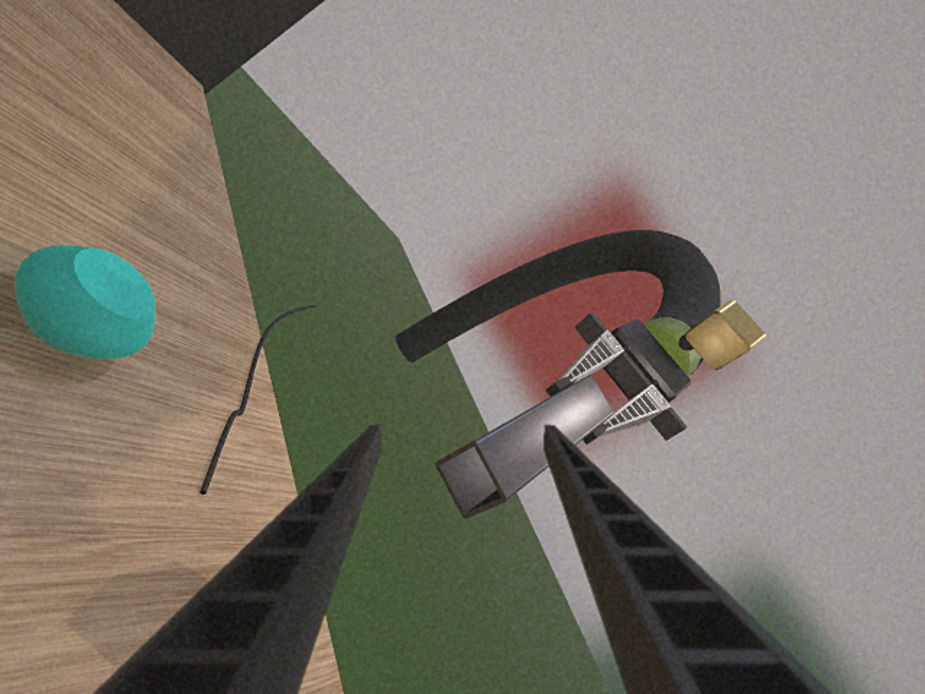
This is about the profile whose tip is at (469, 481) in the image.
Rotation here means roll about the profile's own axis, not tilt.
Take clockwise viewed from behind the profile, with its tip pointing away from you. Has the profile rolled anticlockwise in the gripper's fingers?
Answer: yes
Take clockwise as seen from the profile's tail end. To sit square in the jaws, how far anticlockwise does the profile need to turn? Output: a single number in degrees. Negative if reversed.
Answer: -8
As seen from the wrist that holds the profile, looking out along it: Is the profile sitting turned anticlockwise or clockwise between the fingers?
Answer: anticlockwise
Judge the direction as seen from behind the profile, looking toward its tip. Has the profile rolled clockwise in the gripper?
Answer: no
